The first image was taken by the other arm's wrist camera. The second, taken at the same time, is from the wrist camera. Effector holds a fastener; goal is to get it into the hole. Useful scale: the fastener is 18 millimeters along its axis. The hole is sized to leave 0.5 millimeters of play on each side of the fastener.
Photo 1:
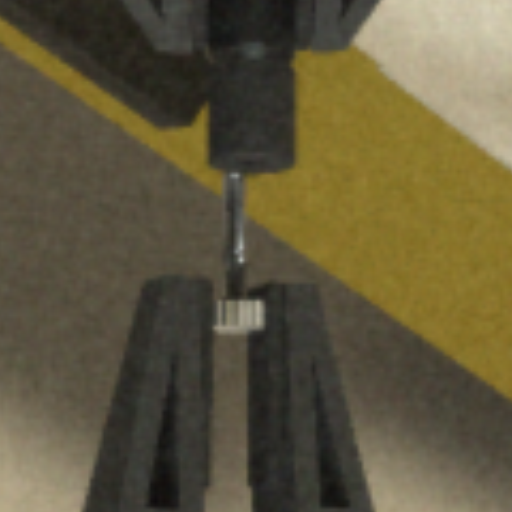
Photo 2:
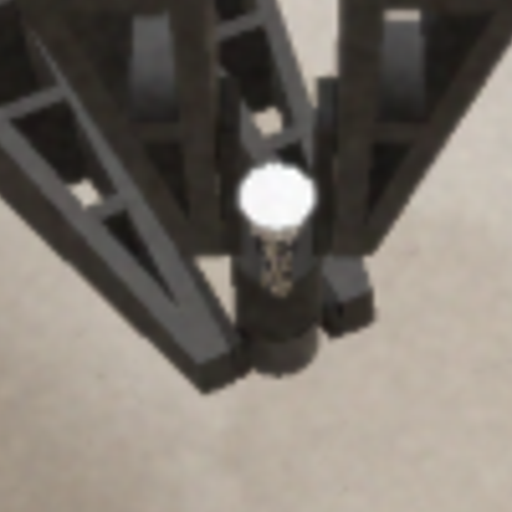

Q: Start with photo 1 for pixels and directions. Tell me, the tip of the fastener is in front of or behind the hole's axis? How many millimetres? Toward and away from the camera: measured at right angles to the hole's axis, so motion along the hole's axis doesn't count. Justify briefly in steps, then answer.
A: Photo 1: leading end at (233, 175), hole at (251, 166)
Photo 2: leading end at (277, 284), hole at (277, 245)
Let g be the gap along the axis, d the offset away from photo 1's camera, and s the offset to the right in photo 1
s ≈ -2.1 mm
In photo 1 it looks 1.1 mm out along the axis: 0.98 g + 0.21 d = 1.1
In photo 2 it looks -4.3 mm out along the axis: 0.51 g - 0.78 d + 0.36 s = -4.3
Solving: g = 0.1 mm, d = 4.6 mm
Answer: Behind, 4.6 mm
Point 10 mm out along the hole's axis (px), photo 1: (251, 251)
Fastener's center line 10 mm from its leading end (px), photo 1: (233, 259)
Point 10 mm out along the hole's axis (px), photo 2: (276, 196)
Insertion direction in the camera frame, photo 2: [0.01, 0.55, 0.83]
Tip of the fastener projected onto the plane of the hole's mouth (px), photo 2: (277, 285)
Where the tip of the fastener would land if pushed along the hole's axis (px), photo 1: (233, 174)
